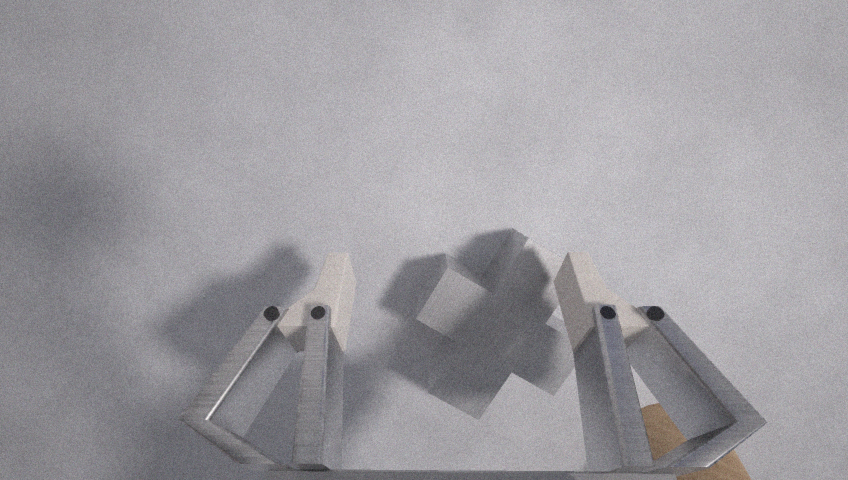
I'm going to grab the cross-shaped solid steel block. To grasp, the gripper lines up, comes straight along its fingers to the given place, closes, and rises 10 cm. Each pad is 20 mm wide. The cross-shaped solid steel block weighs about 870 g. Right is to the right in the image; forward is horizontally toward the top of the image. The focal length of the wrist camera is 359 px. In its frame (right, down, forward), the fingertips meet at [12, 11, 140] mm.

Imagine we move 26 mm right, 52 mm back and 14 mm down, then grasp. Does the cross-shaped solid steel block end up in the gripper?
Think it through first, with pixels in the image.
Open fingertips: [419, 370] and [598, 371]
Their height above the table: 32 mm
Way in: clear.
The fingers overlap it by 8 mm from their tips.
They meet a corner or a slope.
That's too steep for friction to hold.
Answer: No.

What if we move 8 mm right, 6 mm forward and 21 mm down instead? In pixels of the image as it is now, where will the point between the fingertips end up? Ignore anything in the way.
[471, 243]

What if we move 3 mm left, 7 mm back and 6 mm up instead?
[449, 289]
